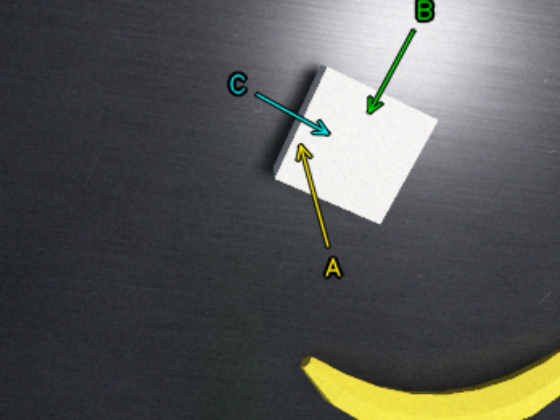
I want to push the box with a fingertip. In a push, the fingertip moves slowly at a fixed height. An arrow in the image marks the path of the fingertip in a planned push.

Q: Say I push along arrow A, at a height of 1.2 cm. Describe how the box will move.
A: It slides, and turns clockwise by about 35° (seen from above).
